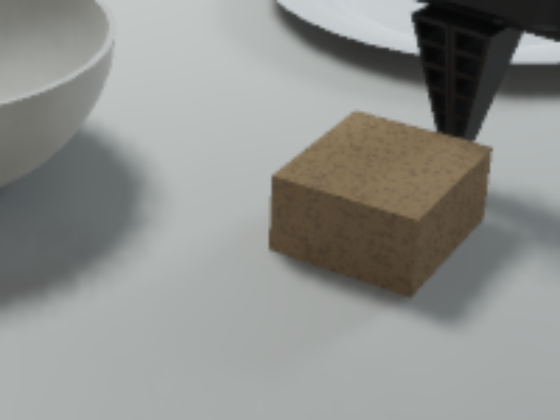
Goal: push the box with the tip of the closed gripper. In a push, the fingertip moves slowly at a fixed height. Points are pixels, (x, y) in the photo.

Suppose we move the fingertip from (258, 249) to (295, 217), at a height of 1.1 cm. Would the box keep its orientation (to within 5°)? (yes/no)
no
